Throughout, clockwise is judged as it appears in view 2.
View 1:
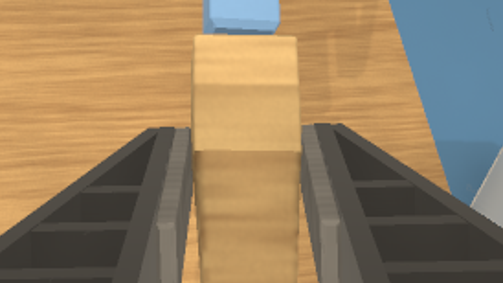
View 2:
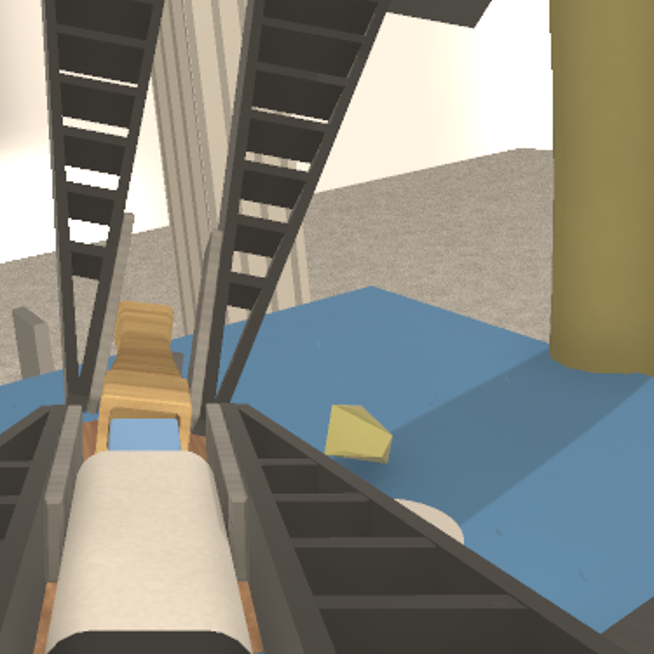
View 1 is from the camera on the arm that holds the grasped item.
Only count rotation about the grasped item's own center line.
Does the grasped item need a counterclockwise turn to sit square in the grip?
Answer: no
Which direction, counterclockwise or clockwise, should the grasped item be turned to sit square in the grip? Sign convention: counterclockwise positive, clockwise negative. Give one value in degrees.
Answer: -5.0
